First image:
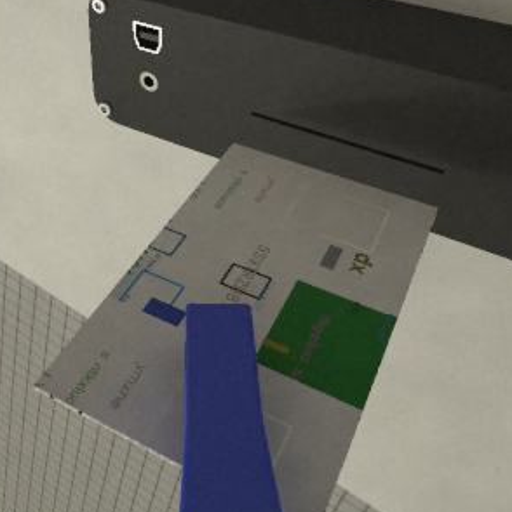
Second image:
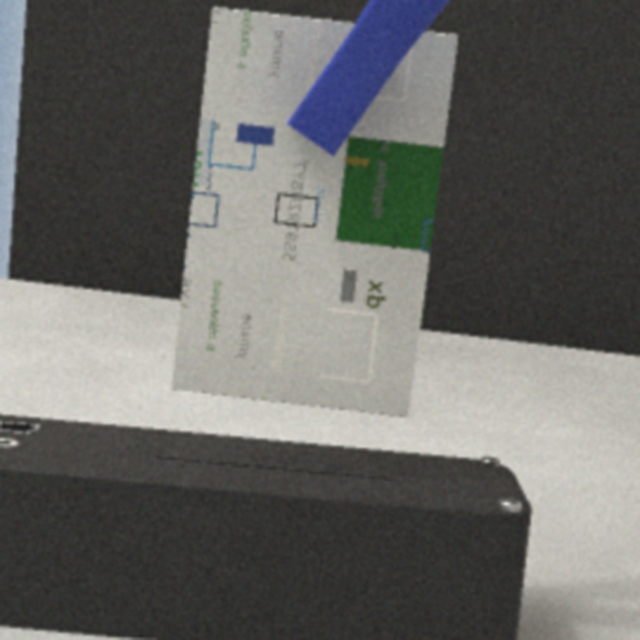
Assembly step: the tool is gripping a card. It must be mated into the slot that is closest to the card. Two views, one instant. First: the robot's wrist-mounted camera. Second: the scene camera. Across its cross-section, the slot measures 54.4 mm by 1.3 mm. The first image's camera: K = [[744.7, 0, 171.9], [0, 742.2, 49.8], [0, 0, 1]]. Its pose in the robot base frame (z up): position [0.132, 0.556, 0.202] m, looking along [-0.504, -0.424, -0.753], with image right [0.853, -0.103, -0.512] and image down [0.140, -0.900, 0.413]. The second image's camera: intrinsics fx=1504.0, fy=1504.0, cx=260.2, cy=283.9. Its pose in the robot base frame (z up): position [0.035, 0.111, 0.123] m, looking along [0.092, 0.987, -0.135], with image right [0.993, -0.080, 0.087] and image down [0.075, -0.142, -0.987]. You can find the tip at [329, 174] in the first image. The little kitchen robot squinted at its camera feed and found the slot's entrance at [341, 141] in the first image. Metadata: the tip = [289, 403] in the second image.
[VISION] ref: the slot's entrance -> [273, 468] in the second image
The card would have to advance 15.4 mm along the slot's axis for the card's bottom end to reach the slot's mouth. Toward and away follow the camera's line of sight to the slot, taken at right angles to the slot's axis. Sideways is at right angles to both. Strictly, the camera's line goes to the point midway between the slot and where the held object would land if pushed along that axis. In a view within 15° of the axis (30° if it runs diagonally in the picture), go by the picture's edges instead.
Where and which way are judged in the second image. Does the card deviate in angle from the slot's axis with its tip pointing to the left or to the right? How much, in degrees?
1° left
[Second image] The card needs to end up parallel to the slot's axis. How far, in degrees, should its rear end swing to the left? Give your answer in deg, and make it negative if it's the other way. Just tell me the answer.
1
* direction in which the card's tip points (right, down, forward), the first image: [0.49, -0.42, 0.76]
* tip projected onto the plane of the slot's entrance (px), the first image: [349, 143]
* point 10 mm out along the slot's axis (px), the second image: [277, 425]
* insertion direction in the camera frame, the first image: [0.51, -0.41, 0.75]
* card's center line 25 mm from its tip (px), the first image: [294, 234]
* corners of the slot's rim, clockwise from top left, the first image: [254, 112], [440, 169], [439, 173], [253, 115]
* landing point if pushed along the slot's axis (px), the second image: [283, 469]
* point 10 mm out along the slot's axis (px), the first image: [328, 160]
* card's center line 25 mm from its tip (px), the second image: [302, 294]
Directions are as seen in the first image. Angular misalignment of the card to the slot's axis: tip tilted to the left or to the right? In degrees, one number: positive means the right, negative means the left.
-1
